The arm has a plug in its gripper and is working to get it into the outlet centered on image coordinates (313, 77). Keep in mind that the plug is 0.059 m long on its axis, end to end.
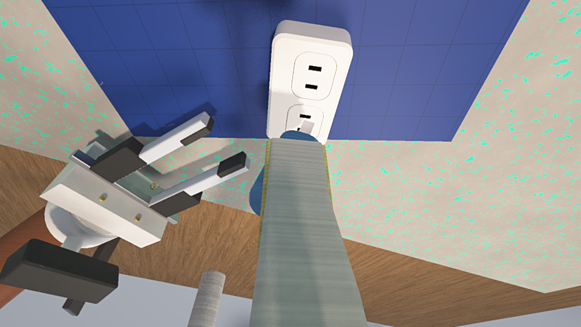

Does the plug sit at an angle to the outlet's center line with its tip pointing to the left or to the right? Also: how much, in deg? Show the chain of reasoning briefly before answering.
Tip at x=307, y=130
10 mm back along its center line: x=303, y=140
If it were straight, that would be at x=306, y=142
The difference has a component of 3.7 px to the left
At about 1.79 px/mm, that's 3.7 / 1.79 = 2.1 mm
Its back end leans asin(2.1 / 10) = 12° that way, so its tip points to the right
Final answer: 12 deg right
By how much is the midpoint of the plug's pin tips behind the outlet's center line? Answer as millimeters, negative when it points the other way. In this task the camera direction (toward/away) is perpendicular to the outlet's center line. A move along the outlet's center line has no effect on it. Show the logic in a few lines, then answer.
Tip at x=307, y=130, outlet at x=313, y=77
Gap along the axis ≈ 33.1 mm
Pushed straight in, it lands at x=309, y=98
Its miss has a component of 20.3 px away from the viewer
Scale that way ≈ 1.36 px/mm
Offset = 20.3 / 1.36 = 14.9 mm
Final answer: 14.9
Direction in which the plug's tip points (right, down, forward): [0.29, -0.64, 0.71]
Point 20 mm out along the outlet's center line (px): x=312, y=96
